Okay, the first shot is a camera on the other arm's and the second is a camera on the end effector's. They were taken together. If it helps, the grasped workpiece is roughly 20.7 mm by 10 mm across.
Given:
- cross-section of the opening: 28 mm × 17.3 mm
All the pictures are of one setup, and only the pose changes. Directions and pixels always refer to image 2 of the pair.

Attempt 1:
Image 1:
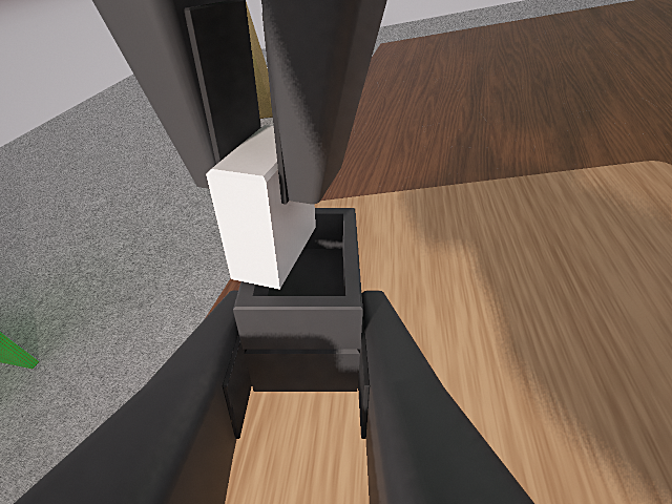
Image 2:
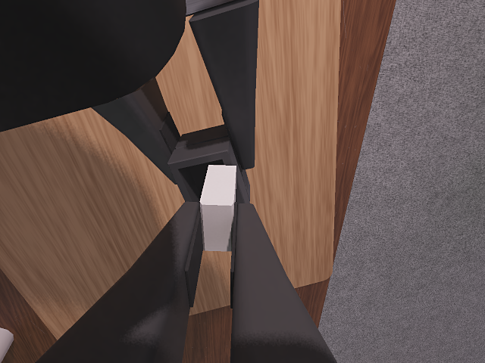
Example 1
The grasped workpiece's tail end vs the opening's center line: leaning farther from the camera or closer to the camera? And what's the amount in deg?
0 deg
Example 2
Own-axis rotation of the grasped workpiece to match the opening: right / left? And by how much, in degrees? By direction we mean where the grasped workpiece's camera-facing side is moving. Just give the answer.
16 deg left
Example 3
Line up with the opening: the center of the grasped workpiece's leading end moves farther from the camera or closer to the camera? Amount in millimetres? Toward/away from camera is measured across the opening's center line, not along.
4 mm farther
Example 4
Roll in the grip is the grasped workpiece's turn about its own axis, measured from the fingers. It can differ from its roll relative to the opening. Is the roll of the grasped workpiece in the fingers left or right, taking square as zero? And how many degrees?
0 deg
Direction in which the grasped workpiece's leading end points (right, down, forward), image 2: [0.01, -0.54, 0.84]

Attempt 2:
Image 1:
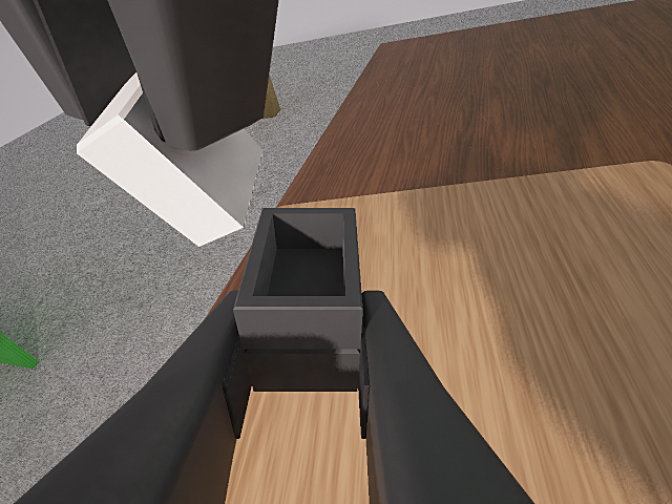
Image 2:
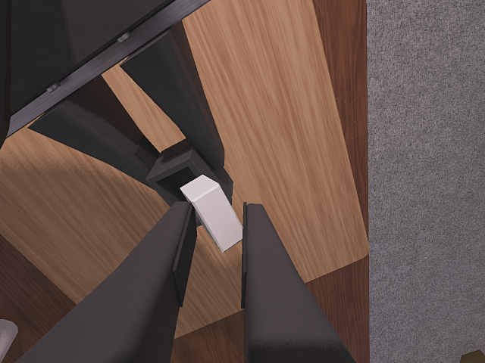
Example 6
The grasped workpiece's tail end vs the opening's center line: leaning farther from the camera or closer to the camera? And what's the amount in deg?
29 deg closer
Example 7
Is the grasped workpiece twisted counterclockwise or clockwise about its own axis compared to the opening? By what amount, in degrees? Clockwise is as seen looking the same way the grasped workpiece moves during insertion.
5 deg clockwise
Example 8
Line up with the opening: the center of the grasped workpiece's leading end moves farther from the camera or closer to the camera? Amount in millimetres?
10 mm farther
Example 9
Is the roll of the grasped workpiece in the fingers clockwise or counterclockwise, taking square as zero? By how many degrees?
30 deg counterclockwise
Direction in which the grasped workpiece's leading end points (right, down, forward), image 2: [-0.36, -0.15, 0.92]
